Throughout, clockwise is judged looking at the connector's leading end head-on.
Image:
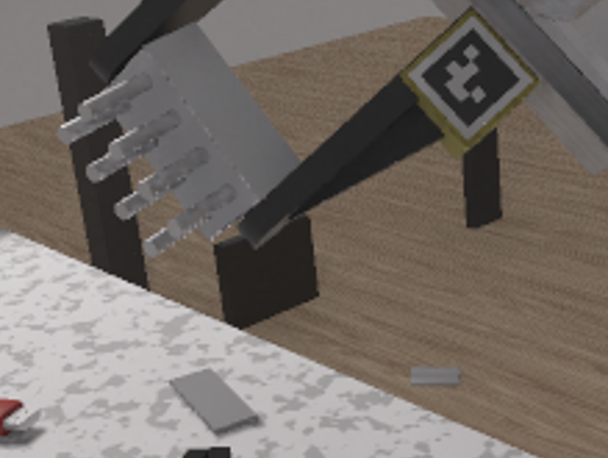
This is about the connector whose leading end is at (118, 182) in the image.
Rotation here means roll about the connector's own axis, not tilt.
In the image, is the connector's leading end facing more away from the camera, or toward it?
toward
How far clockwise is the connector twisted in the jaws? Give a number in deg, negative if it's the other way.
7
